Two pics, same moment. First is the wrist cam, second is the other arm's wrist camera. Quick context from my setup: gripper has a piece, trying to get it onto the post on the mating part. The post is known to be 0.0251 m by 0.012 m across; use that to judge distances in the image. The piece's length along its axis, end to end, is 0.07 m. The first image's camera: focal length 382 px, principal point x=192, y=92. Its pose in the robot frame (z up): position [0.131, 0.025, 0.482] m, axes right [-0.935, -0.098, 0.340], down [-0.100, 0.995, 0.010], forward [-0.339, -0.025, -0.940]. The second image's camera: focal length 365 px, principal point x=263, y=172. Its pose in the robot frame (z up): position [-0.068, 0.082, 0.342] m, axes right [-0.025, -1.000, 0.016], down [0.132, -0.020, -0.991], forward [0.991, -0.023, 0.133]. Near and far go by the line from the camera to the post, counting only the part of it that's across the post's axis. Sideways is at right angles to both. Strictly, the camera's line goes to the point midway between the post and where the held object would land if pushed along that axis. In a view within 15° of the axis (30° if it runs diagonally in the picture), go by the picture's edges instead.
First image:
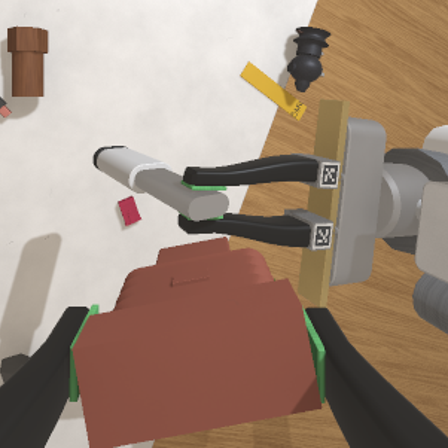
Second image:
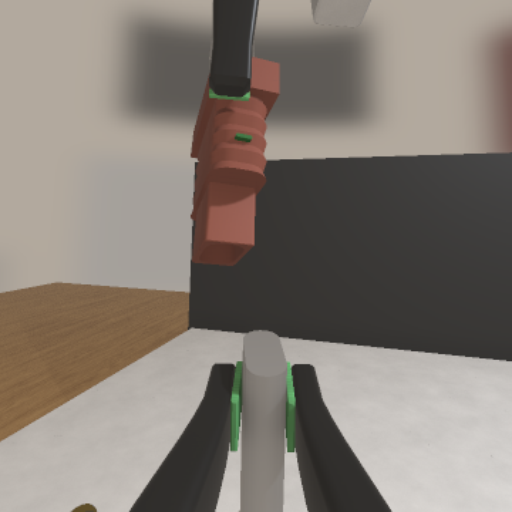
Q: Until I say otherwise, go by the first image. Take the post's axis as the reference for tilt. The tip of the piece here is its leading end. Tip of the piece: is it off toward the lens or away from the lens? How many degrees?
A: Away from the lens, 29°
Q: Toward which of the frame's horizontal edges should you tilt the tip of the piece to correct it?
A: Toward the bottom edge
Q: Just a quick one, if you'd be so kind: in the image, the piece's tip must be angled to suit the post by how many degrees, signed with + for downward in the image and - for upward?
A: +15°
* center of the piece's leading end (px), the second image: x=220, y=254
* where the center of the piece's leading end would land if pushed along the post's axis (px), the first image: x=170, y=242
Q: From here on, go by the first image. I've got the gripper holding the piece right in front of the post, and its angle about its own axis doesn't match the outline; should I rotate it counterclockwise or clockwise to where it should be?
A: Rotate it 11° clockwise.
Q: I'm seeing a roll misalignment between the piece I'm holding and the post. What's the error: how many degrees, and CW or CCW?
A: 11° CCW
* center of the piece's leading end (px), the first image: x=196, y=262
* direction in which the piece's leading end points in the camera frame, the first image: [0.01, 0.03, 1.00]
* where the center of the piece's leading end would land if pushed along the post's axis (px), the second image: x=219, y=317
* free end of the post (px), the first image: x=209, y=206
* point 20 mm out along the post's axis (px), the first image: x=233, y=219
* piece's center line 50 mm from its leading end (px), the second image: x=228, y=138
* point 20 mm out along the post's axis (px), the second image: x=265, y=287
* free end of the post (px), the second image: x=263, y=350
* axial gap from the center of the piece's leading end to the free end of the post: 23.6 mm
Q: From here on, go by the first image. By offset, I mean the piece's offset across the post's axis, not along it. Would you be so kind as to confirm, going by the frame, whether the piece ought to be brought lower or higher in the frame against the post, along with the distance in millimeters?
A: Higher, 24.0 mm
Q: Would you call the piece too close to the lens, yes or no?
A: Yes
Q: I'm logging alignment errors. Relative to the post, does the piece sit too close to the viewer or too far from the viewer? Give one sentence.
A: It sits too close to the viewer.
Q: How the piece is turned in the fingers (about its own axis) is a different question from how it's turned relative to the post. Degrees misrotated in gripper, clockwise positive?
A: -11°
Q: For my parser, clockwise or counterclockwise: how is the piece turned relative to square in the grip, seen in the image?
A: counterclockwise
